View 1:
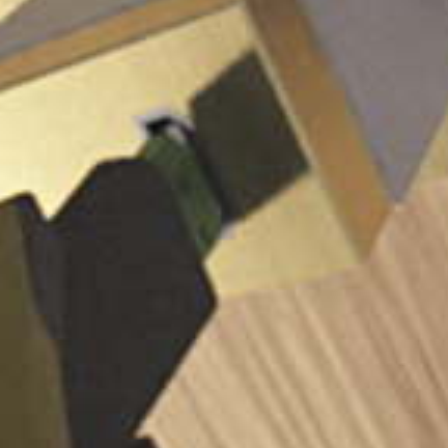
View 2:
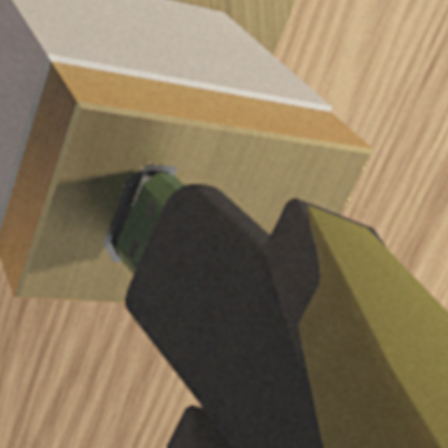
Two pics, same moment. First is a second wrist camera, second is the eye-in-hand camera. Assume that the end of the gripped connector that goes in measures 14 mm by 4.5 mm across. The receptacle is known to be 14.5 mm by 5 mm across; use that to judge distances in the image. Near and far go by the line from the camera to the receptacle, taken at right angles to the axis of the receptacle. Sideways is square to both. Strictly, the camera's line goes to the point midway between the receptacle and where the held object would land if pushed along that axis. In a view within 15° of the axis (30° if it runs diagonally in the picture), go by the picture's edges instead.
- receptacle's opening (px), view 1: (191, 175)
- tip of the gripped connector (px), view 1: (191, 189)
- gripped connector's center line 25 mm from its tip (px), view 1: (86, 333)
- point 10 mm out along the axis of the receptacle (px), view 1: (157, 219)
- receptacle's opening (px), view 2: (136, 214)
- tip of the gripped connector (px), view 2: (141, 216)
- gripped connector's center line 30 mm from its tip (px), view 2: (262, 346)
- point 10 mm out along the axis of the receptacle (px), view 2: (162, 255)
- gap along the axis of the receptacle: 2.0 mm
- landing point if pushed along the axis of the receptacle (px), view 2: (136, 208)
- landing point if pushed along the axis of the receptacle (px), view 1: (197, 181)
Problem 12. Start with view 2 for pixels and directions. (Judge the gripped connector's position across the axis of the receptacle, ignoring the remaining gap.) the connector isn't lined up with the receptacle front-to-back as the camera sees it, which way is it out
forward, toward the camera
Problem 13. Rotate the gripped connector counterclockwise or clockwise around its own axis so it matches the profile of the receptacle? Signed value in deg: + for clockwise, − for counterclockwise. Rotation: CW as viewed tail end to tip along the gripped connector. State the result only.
-6
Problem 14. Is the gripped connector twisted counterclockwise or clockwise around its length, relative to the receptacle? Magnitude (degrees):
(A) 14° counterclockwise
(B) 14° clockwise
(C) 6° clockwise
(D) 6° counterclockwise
C
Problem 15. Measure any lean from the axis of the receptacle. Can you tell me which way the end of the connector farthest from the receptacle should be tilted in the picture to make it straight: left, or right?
Left
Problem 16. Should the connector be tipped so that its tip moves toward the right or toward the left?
Its tip should move toward the right.
